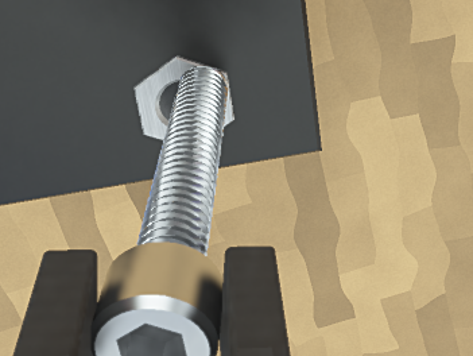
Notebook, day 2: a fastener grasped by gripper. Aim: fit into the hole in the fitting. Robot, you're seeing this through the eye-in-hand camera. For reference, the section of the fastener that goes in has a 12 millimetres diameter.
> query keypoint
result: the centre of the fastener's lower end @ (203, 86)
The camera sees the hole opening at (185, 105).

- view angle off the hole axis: 30°
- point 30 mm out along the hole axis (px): (182, 182)
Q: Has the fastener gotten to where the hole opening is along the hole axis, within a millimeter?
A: yes
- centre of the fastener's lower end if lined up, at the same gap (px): (185, 107)
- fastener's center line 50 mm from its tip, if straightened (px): (205, 231)
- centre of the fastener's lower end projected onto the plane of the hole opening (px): (203, 84)
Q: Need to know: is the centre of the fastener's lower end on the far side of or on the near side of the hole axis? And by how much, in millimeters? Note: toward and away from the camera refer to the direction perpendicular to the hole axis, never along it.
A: near side, 5.4 mm
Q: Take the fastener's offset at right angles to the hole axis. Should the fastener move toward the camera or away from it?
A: away
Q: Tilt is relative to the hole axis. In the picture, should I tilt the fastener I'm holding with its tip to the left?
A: Yes
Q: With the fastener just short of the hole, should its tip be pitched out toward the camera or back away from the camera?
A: Back away from the camera
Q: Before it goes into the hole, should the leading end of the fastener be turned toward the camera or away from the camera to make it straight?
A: away
